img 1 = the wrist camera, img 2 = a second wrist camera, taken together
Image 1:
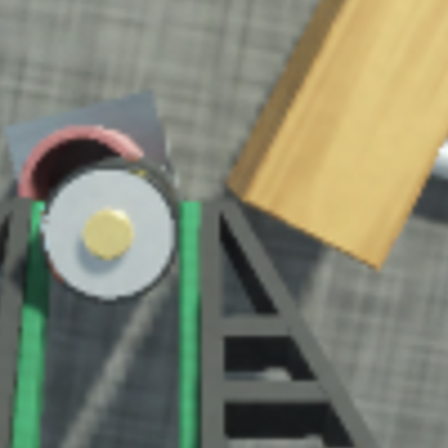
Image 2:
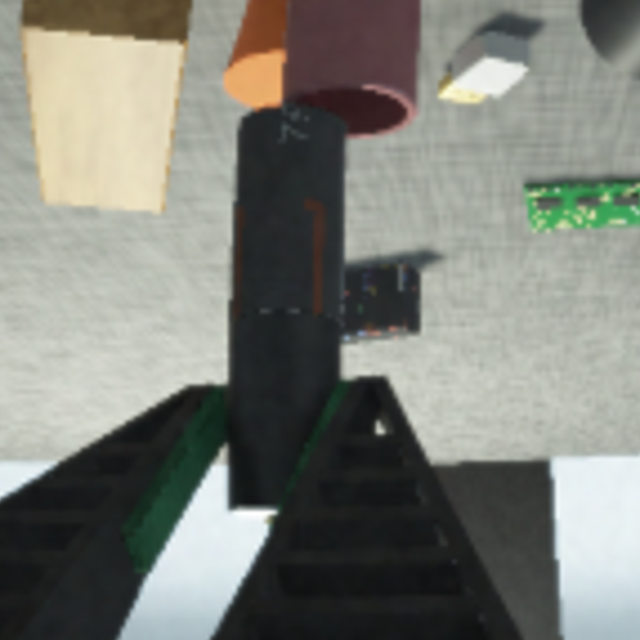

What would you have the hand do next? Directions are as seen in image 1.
Move the held battery 0.007 m left and 0.002 m up in the image. Then push it straight in.
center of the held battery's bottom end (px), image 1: (130, 205)
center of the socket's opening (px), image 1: (81, 190)
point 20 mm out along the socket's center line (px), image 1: (68, 197)
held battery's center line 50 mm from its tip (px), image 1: (108, 233)
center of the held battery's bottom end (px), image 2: (292, 124)
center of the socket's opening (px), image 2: (349, 112)
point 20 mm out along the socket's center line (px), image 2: (345, 258)
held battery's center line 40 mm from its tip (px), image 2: (285, 432)
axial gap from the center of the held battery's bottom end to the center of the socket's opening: 0.002 m
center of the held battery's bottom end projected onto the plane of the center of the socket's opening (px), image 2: (293, 111)
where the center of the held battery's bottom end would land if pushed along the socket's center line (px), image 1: (131, 204)
